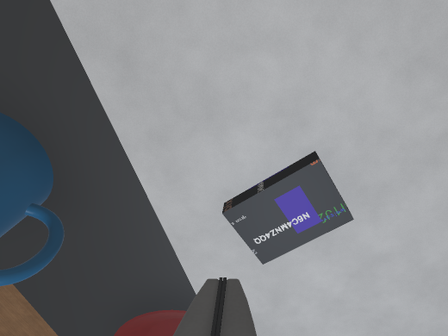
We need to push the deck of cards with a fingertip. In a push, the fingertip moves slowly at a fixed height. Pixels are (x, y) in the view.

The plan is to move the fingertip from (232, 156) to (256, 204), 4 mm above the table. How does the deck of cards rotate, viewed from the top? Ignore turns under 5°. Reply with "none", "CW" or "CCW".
CCW
